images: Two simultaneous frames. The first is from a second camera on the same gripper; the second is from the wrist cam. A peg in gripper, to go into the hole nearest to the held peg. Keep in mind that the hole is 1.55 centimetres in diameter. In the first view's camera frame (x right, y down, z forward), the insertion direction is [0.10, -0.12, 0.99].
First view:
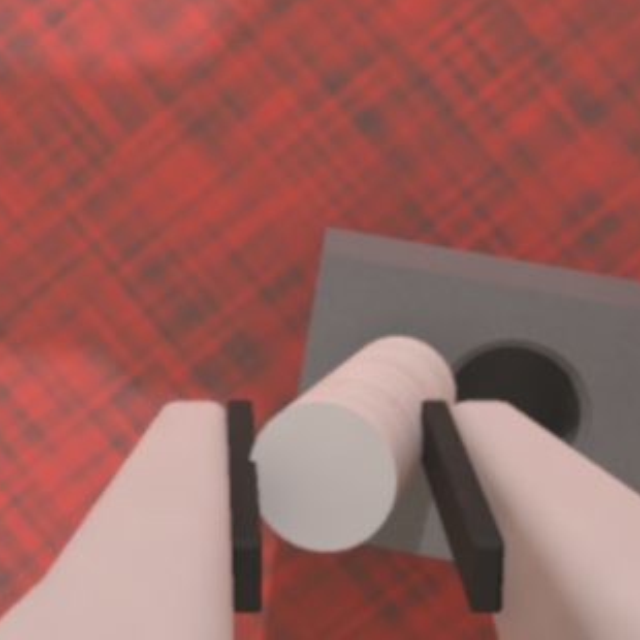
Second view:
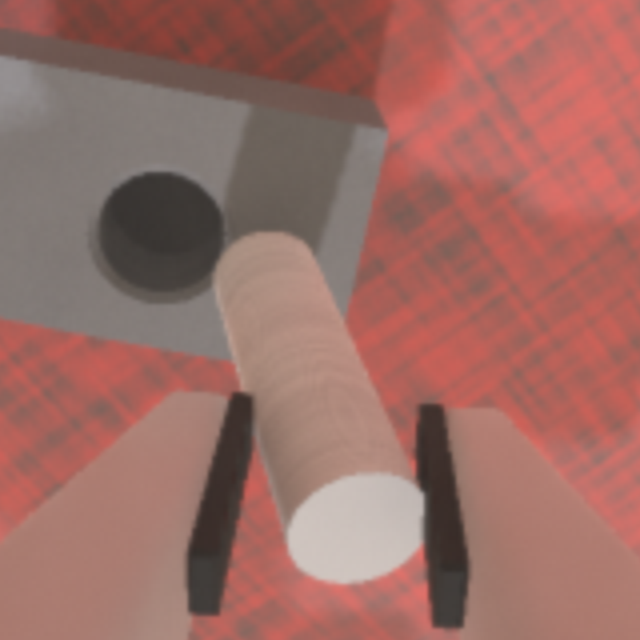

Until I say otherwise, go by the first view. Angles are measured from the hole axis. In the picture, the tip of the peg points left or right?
right
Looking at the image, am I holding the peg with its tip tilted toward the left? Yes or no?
No
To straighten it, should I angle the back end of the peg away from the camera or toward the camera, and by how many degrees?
Away from the camera, 8 degrees
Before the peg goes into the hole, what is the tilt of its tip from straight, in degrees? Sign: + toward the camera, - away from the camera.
-8°
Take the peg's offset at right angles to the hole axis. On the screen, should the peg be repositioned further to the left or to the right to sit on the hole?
It should be repositioned further to the right.
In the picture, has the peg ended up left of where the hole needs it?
Yes
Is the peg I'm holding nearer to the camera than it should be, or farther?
It's nearer than it should be.
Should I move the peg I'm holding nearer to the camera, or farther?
I should move it farther.
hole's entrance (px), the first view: (512, 416)
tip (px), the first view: (399, 392)
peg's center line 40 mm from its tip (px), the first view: (333, 464)
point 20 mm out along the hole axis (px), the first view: (530, 474)
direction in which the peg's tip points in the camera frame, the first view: [0.26, 0.00, 0.97]
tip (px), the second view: (266, 278)
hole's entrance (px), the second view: (160, 236)
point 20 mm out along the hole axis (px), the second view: (145, 300)
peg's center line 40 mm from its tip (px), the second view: (345, 492)
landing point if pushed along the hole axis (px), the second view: (265, 266)
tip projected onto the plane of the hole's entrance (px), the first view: (398, 383)
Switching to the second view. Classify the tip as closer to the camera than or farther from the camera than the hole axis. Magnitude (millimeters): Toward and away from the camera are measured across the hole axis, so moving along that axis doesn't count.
farther, 2.6 mm
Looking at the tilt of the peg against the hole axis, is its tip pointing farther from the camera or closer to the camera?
closer
